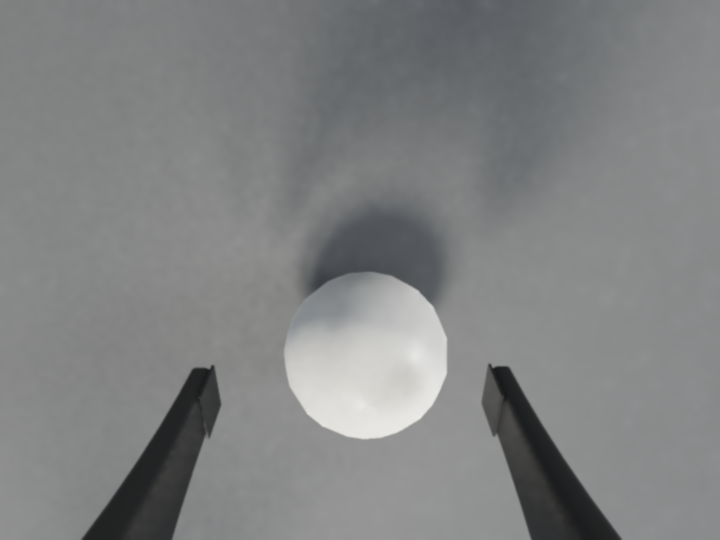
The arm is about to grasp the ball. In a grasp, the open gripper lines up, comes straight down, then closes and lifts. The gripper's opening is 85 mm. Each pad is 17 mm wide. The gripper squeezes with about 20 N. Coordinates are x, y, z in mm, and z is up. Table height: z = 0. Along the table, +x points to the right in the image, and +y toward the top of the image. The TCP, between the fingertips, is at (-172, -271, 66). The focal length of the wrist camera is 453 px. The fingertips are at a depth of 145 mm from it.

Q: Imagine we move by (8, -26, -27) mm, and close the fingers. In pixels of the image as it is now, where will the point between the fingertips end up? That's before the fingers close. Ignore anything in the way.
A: (373, 387)

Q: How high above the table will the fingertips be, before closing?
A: 39 mm

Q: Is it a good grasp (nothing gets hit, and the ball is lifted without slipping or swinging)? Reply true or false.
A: true

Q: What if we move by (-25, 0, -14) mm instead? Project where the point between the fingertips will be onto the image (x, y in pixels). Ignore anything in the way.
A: (278, 357)

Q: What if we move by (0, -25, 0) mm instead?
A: (352, 440)
